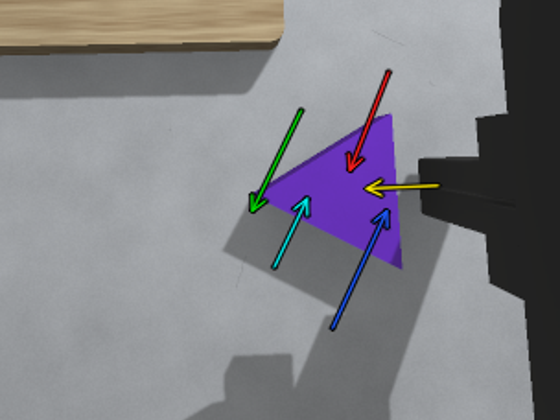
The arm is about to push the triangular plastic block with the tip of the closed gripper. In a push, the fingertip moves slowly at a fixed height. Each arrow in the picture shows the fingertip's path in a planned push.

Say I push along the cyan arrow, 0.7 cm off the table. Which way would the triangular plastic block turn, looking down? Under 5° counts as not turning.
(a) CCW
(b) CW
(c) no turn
b
